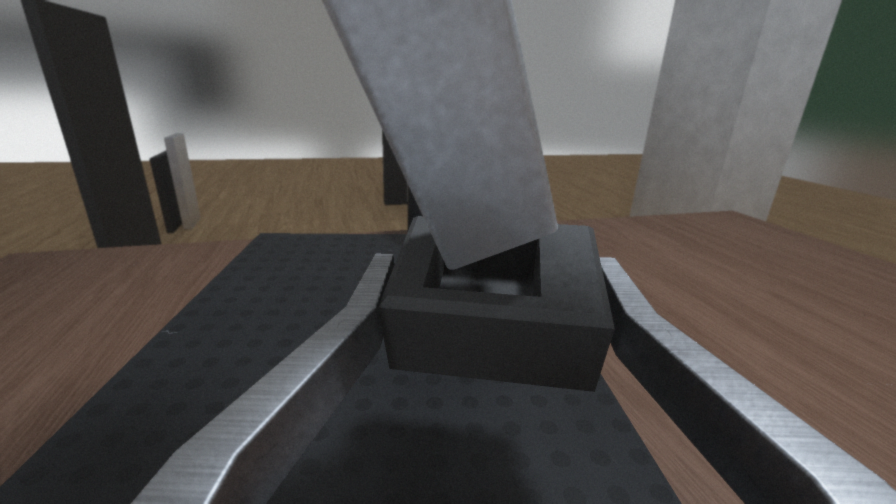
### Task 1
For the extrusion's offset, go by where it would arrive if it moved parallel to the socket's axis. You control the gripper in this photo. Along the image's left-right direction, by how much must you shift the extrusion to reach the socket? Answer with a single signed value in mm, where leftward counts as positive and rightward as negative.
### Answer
+0.7 mm
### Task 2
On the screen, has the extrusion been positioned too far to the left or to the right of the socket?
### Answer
It has been positioned too far to the right.
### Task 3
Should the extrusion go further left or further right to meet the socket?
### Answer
left
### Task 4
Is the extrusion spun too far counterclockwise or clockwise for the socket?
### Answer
Counterclockwise
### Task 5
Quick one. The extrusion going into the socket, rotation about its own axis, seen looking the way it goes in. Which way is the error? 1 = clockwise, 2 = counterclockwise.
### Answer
2
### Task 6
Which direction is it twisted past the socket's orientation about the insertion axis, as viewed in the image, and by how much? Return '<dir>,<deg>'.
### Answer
counterclockwise,18
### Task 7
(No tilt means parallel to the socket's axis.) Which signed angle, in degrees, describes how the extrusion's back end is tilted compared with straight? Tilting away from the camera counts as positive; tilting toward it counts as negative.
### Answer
-5°
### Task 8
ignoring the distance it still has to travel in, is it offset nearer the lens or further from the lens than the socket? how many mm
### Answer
further from the lens, 1.2 mm
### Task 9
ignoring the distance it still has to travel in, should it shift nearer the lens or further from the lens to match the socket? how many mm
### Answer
nearer the lens, 1.2 mm
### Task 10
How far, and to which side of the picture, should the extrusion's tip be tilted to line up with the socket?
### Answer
16° to the left
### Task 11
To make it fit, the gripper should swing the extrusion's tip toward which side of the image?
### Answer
Left
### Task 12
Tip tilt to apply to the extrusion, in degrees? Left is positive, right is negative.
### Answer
+16°
